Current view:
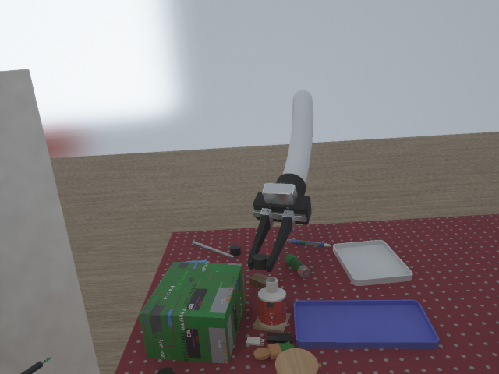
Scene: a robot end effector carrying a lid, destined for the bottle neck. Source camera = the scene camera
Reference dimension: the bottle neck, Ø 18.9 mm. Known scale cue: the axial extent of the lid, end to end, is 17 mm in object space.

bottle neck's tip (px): (271, 279)
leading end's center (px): (260, 266)
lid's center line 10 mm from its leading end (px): (260, 261)
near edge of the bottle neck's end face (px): (271, 282)
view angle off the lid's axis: 62 degrees
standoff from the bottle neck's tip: 25 mm
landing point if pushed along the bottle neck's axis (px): (260, 281)
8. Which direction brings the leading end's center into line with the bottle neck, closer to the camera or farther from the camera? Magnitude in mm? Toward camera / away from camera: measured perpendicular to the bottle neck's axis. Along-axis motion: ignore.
Hard to tell from this view: probably between 2 mm farther and 17 mm farther. A closer look or another angle would help.
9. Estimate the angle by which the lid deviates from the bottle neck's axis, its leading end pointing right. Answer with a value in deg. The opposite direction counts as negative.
0
